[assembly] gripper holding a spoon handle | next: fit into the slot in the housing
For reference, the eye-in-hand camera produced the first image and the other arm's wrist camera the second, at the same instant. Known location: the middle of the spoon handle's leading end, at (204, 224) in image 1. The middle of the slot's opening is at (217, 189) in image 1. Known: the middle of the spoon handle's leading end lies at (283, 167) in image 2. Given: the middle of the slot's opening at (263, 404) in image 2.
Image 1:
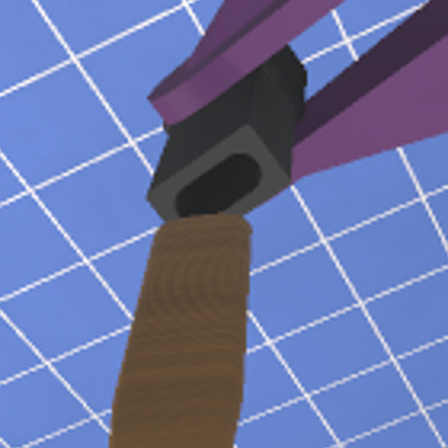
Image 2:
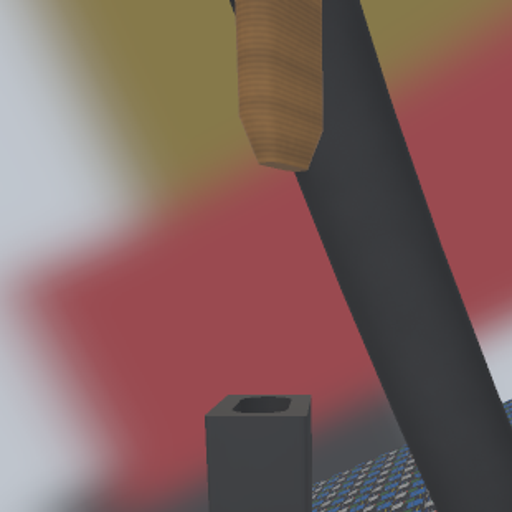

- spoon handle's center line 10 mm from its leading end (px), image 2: (281, 57)
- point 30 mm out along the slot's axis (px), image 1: (200, 267)
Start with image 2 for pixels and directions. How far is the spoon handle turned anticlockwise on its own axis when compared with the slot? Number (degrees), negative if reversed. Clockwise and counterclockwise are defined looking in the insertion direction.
-29
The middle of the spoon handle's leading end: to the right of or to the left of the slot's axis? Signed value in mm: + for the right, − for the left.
2.7
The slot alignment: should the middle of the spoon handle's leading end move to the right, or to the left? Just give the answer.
left
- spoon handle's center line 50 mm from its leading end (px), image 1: (177, 399)
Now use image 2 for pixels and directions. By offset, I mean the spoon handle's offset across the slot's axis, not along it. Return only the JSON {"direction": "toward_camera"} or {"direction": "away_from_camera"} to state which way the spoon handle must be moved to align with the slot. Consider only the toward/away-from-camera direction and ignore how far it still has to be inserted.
{"direction": "away_from_camera"}
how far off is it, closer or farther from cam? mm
closer, 2.5 mm
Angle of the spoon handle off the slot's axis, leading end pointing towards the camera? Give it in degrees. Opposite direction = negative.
-2
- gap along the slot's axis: 25.0 mm
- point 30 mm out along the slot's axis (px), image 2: (256, 120)
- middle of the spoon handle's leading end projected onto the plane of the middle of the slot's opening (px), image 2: (287, 407)
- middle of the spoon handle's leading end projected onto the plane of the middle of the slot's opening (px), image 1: (218, 164)
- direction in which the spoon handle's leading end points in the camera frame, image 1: [0.04, -0.41, 0.91]
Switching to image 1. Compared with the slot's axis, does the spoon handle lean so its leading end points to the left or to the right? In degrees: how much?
left, 1°
